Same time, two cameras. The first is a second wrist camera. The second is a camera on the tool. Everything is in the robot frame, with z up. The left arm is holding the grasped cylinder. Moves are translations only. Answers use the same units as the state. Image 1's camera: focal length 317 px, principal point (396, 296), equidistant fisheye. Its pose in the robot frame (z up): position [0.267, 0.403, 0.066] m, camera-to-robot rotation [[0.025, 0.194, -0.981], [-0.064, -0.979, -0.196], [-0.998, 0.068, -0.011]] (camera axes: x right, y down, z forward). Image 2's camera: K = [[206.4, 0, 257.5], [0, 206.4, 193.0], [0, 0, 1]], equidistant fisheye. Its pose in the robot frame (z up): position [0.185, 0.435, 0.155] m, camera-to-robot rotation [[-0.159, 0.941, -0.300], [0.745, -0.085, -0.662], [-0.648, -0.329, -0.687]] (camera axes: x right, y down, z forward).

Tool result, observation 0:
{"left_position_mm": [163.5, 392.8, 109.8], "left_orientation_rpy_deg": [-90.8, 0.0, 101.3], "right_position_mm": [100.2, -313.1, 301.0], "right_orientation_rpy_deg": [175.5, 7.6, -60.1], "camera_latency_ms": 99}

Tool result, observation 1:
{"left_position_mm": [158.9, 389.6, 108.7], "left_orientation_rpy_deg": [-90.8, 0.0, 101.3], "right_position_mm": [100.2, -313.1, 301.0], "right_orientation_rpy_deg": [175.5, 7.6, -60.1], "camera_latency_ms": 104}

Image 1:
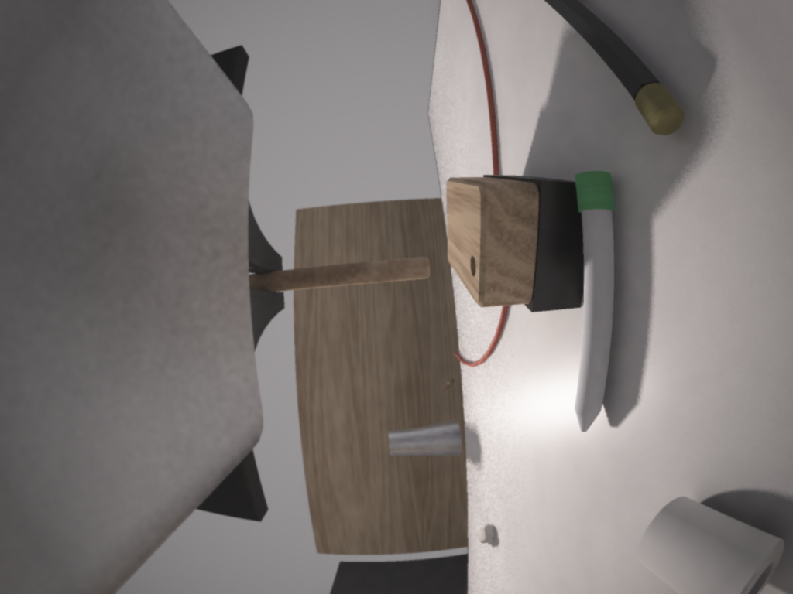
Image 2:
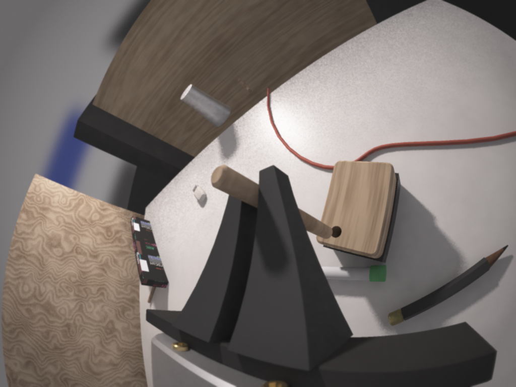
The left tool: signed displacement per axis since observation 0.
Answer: [-4.6, -3.2, -1.1]
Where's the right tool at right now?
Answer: [100.2, -313.1, 301.0]
